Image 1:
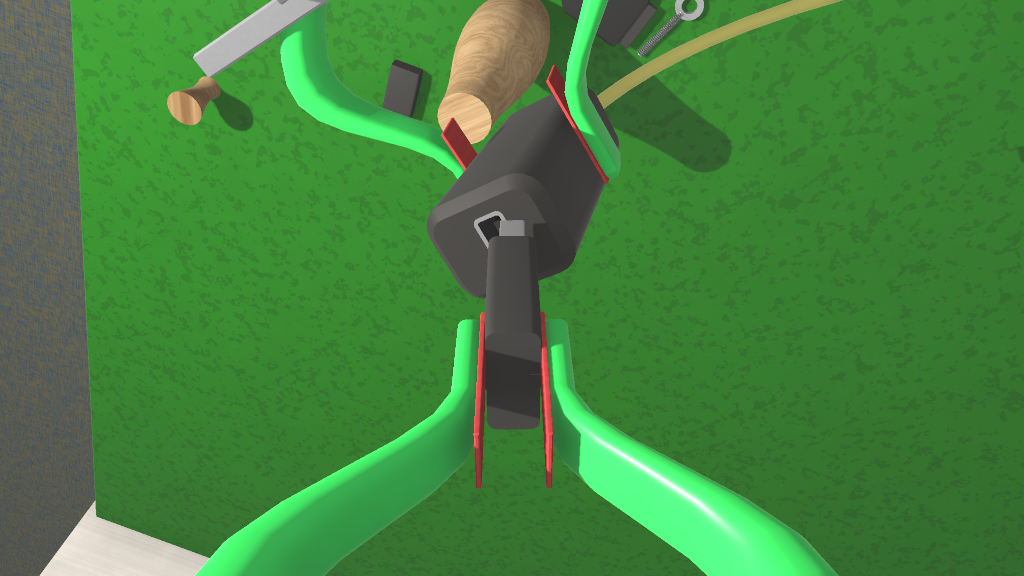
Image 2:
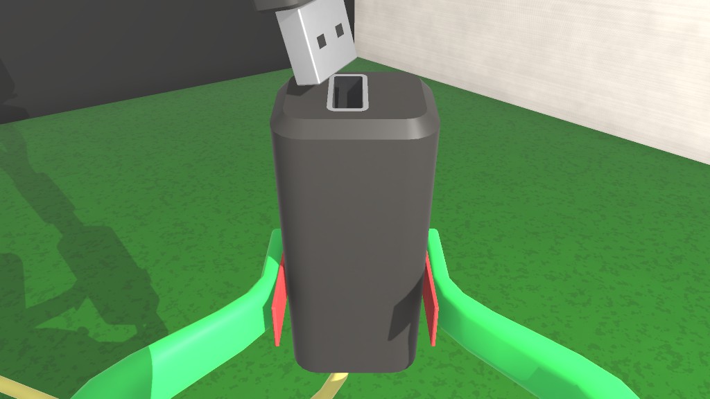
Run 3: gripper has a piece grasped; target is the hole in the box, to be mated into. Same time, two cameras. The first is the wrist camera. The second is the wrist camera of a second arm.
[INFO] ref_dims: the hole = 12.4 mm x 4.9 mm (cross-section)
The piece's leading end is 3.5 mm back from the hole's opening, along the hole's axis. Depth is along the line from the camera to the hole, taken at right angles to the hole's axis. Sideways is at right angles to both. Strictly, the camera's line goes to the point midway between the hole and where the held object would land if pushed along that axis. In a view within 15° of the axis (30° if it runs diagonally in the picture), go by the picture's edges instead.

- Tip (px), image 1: (512, 248)
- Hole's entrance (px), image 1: (503, 245)
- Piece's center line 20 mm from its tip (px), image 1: (512, 303)
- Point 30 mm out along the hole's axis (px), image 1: (453, 330)
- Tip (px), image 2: (328, 71)
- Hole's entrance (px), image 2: (347, 91)
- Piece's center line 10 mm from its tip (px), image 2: (311, 9)
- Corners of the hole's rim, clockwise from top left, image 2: (334, 76), (362, 76), (363, 108), (331, 108)
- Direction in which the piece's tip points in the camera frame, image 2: [0.23, 0.85, 0.48]
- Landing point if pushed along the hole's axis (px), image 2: (329, 91)
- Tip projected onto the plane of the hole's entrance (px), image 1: (516, 240)
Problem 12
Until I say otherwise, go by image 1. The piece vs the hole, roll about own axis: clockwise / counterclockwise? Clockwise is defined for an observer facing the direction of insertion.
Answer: Clockwise
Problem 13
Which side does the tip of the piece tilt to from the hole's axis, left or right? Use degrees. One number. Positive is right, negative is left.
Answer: -13
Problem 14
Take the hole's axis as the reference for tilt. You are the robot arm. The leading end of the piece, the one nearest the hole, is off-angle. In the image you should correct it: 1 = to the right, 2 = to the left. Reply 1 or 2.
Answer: 1
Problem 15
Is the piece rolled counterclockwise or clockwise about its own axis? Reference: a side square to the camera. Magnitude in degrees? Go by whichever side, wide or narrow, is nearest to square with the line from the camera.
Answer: 0°
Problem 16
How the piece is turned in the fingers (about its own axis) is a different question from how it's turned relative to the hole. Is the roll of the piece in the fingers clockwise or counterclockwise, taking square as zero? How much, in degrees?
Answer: 0°
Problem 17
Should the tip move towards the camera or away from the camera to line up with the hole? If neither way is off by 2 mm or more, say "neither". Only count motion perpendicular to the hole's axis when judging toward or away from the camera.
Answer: Away
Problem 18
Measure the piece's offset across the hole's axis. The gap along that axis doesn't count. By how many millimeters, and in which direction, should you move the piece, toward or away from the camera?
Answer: 2.6 mm away from the camera
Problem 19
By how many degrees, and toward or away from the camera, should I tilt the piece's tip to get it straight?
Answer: 8 degrees, toward the camera.
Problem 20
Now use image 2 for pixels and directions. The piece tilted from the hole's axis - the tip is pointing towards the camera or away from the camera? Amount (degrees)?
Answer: 7° towards
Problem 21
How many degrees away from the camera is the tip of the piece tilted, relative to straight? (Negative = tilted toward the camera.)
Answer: -7°
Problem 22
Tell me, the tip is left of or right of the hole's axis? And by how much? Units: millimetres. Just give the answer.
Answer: 3.1 mm left
